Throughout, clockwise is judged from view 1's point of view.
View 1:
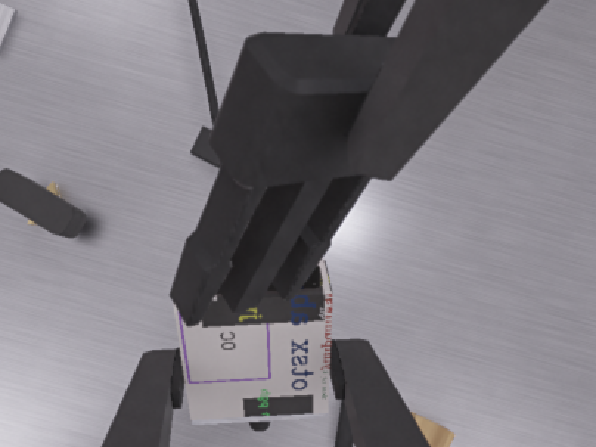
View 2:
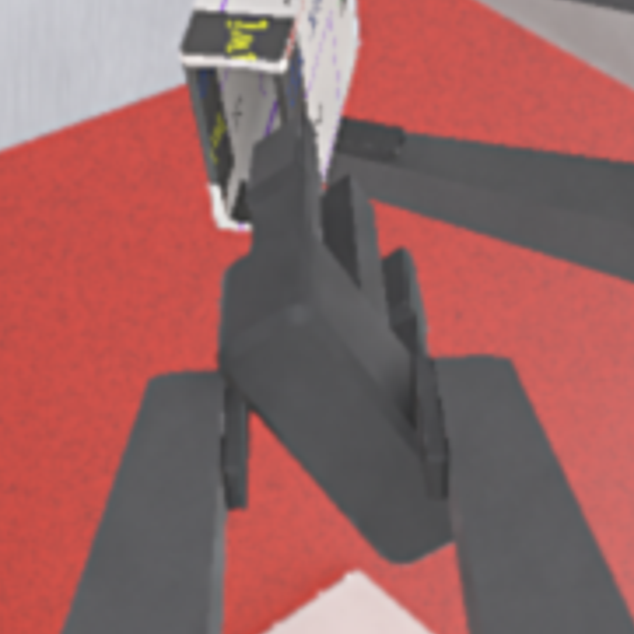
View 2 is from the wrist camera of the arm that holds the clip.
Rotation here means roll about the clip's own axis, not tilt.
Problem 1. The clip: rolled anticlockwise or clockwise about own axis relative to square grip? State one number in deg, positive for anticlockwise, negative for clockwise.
31

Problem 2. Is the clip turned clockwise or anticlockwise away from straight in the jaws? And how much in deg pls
Anticlockwise, 31°
